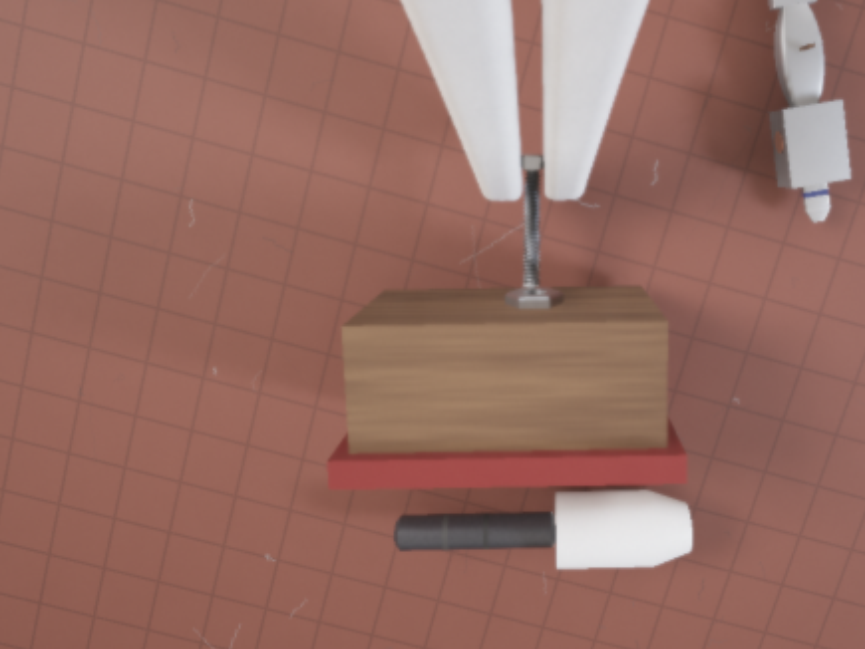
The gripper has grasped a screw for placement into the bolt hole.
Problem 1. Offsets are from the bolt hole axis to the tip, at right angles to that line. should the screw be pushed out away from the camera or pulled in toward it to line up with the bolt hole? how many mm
pulled in toward the camera, 4.7 mm
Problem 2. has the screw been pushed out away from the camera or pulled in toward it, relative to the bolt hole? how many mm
pushed out away from the camera, 4.7 mm
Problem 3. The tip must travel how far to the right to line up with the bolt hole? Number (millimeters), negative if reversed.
+0.5
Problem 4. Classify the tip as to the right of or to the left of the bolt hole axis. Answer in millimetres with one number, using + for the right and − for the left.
-0.5
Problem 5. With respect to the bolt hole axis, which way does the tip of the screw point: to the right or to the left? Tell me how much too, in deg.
Left, 1 deg
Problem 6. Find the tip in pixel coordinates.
[531, 285]
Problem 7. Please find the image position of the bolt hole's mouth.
[534, 292]
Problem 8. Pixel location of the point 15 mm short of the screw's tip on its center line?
[532, 198]
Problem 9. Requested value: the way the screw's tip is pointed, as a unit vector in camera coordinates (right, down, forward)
[-0.01, 0.98, 0.20]
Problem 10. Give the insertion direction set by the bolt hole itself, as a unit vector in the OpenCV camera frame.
[0.02, 0.99, 0.14]
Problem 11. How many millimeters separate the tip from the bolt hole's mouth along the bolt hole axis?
0.2 mm
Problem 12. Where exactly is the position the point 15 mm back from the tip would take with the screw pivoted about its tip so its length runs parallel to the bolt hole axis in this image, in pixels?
[529, 197]
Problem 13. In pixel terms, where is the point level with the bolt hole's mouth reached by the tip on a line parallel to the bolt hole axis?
[531, 286]
